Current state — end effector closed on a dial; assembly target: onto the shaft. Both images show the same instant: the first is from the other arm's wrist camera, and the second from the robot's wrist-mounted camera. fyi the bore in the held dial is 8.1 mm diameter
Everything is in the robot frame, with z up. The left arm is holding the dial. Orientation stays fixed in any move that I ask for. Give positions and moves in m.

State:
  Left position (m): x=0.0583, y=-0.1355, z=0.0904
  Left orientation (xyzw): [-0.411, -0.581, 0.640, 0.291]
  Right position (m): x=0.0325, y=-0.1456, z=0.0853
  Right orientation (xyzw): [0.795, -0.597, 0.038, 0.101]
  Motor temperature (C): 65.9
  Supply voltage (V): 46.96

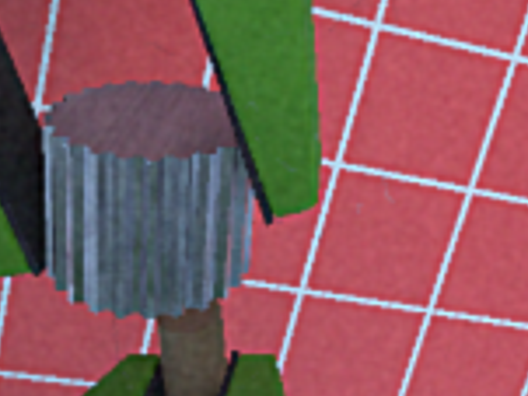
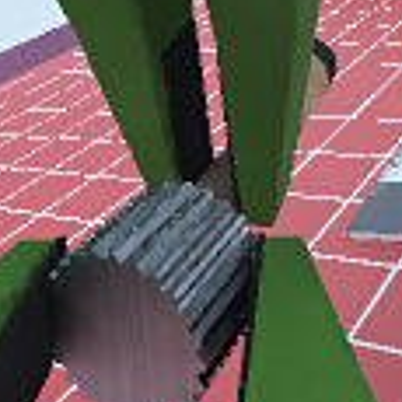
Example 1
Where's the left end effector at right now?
x=0.0583, y=-0.1355, z=0.0904
